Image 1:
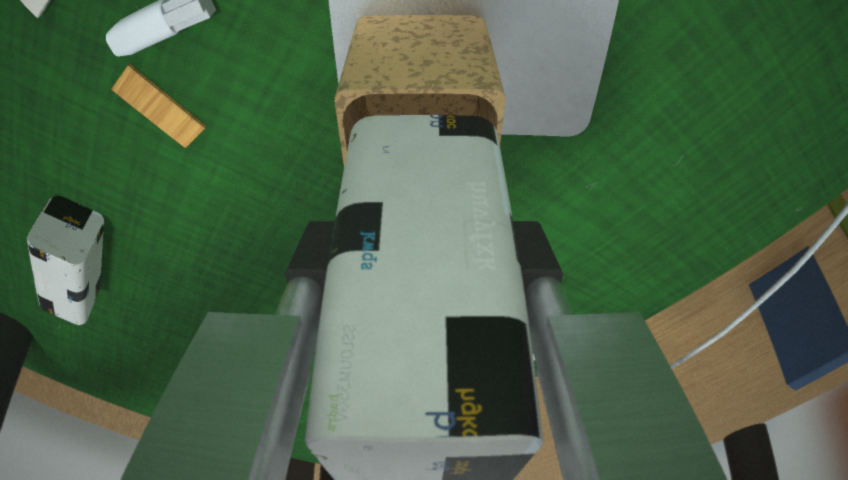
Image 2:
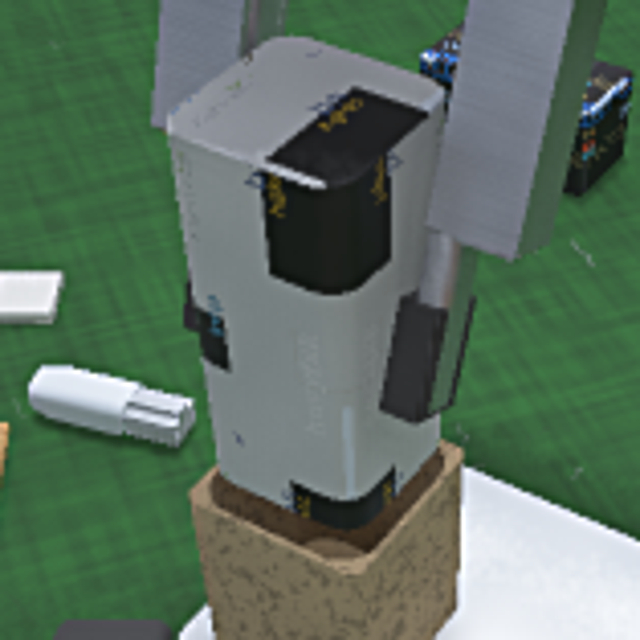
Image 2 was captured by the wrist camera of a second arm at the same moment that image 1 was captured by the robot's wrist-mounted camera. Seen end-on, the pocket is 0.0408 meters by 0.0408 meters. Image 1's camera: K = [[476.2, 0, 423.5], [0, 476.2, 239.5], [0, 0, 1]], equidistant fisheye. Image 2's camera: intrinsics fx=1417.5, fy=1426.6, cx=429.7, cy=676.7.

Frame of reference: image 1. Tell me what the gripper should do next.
It's lined up and straight, so push it straight in.
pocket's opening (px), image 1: x=420, y=155
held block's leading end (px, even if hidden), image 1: x=423, y=170
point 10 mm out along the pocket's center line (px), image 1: x=420, y=179
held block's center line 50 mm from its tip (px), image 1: x=424, y=336
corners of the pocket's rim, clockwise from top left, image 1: x=339, y=95, x=500, y=94, x=486, y=207, x=355, y=207
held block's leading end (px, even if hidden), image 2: x=330, y=452
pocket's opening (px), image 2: x=327, y=473
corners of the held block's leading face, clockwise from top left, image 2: x=209, y=471, x=308, y=374, x=448, y=433, x=354, y=538
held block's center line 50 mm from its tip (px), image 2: x=316, y=245
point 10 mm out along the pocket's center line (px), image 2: x=325, y=438
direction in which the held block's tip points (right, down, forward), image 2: [-0.01, 0.62, 0.78]
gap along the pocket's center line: 6.4 mm
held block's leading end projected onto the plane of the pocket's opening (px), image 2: x=332, y=475
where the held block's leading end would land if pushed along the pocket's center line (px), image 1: x=423, y=155
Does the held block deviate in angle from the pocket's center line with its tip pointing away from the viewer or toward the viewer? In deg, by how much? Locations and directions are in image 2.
0°
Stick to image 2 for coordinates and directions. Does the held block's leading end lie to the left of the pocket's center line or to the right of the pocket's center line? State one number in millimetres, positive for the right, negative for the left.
+0.9
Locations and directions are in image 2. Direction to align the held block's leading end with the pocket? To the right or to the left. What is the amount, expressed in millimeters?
left, 0.9 mm
